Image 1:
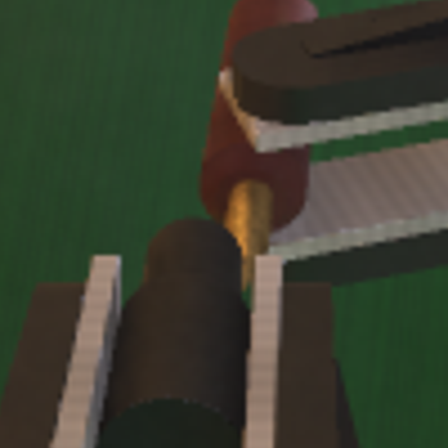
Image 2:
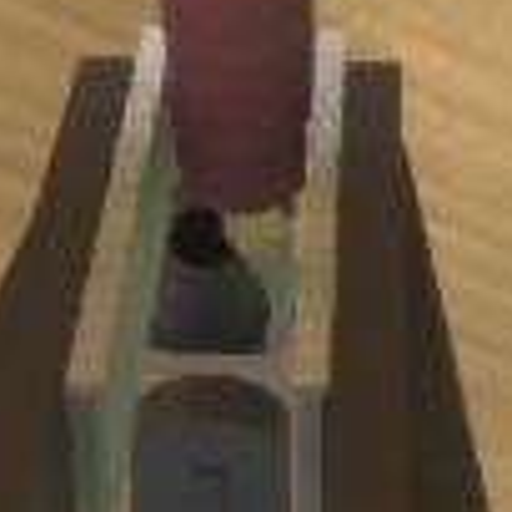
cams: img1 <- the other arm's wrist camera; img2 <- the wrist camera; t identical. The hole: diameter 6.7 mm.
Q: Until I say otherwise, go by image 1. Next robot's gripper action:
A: Swing the held tool's back end 2.1° to the left and 3.1° further from the camera, pivoting on its tip. Move the held tool 4.5 mm to the left and 4.2 mm nearer to the camera. Then guide it straight in.
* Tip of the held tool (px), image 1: (239, 290)
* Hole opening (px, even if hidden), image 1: (195, 257)
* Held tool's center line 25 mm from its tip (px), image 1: (257, 152)
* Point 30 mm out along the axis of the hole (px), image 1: (212, 110)
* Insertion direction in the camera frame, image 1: [0.00, 0.31, -0.95]
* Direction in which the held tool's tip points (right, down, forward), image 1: [-0.04, 0.36, -0.93]
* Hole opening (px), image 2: (205, 236)
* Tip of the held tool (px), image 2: (254, 269)
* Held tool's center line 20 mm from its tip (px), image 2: (245, 136)
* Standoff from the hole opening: 1.6 mm
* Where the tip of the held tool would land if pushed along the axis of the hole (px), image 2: (253, 279)
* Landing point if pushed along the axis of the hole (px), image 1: (238, 299)
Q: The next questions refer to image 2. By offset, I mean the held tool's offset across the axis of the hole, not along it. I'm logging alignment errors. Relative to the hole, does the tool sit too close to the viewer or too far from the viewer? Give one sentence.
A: It sits too close to the viewer.
